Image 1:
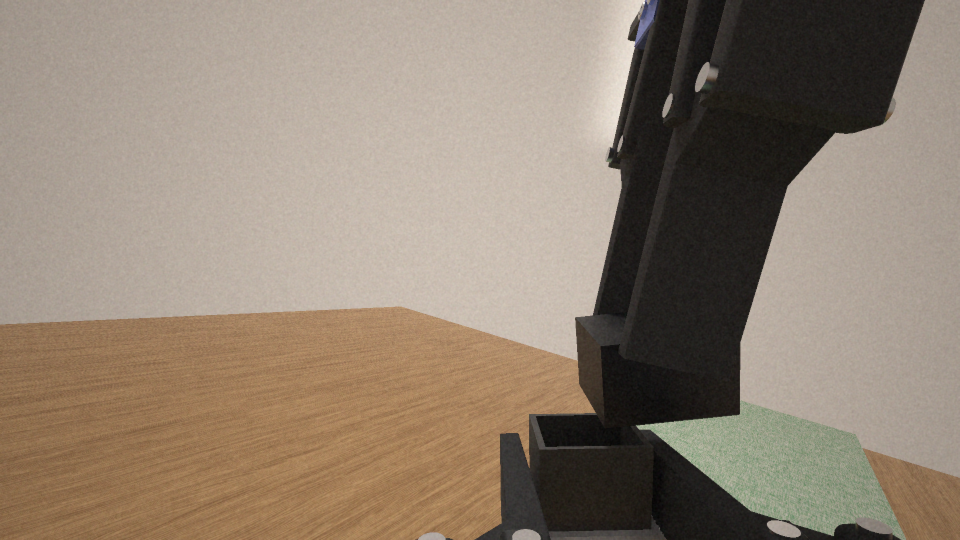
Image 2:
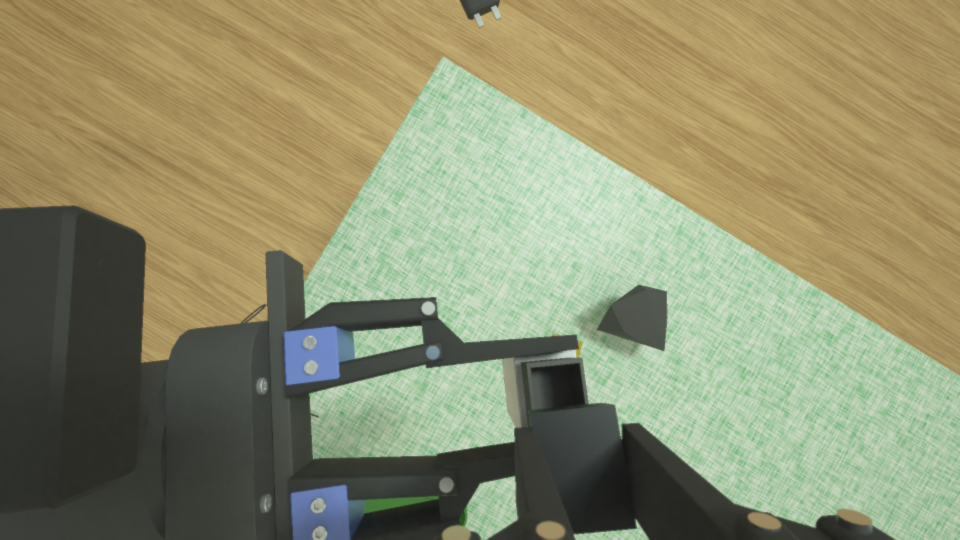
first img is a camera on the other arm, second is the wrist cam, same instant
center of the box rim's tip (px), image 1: (586,429)
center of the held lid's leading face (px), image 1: (651,399)
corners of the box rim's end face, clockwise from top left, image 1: (529,414), (625,412), (653,447), (539,449)
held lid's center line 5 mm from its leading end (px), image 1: (650,380)
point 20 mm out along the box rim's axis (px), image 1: (587,352)
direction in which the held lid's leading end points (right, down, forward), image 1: [0.10, 0.98, 0.17]
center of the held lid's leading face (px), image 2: (571,457)
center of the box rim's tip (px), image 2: (559,400)
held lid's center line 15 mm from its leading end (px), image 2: (579,465)
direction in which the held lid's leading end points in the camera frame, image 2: [0.07, 0.26, 0.96]
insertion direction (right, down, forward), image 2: [0.00, 0.18, 0.98]
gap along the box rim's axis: 8 mm
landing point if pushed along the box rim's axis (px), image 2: (566,452)
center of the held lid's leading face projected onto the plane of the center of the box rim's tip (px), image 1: (650,427)

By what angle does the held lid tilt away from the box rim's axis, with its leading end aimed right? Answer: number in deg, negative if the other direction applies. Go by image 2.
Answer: 4

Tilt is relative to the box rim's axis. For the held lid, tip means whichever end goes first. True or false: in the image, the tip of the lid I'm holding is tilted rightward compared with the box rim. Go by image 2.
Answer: True

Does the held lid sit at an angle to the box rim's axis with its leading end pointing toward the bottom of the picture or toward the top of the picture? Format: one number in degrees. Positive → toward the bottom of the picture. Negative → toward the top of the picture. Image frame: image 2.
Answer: 4

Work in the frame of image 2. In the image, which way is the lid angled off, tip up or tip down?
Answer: Tip down

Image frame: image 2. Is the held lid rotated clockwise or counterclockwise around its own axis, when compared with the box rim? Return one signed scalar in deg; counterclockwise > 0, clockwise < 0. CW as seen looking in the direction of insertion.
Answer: 0

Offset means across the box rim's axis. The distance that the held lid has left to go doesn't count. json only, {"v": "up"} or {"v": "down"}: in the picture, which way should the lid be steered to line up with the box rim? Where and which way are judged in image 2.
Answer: {"v": "up"}

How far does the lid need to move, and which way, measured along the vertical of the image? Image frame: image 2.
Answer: 16 mm toward the top

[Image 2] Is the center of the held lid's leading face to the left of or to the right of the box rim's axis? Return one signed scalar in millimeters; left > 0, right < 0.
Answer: -2

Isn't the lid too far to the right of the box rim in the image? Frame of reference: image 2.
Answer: Yes

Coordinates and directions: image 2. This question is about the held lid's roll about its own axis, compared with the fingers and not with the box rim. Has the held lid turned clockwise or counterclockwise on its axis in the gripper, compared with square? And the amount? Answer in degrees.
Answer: counterclockwise, 4°
